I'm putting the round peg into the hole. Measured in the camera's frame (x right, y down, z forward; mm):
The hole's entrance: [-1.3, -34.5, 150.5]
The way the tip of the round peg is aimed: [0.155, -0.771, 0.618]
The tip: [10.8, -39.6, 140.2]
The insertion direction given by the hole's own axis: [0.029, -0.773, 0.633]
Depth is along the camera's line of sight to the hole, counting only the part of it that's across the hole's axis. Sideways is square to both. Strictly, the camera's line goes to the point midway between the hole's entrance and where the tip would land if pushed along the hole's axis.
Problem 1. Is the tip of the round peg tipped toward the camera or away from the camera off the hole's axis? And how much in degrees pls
0°
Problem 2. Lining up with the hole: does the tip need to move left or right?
left
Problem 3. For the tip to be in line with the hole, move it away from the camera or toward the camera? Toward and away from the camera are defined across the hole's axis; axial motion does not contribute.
away
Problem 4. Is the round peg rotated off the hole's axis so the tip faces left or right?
right
